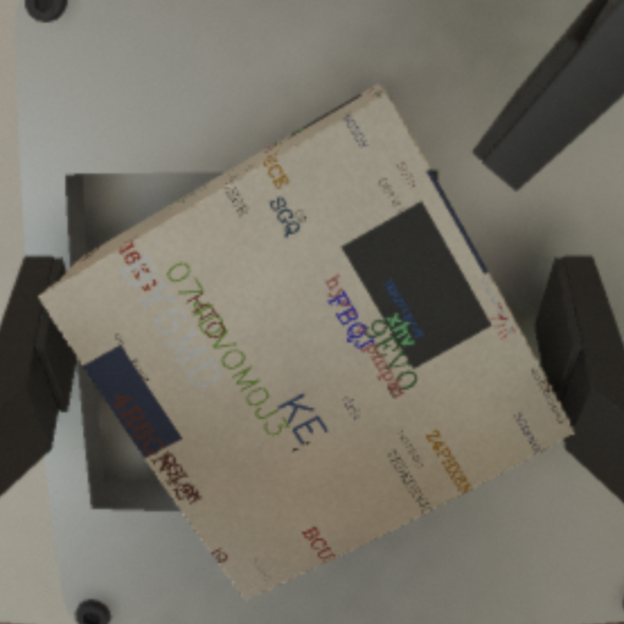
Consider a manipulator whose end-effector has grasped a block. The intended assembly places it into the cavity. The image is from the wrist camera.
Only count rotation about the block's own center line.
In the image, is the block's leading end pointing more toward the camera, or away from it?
Away

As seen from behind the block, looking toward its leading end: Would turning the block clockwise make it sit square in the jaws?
Yes

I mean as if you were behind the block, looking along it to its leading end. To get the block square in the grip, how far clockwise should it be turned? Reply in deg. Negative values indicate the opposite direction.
+30
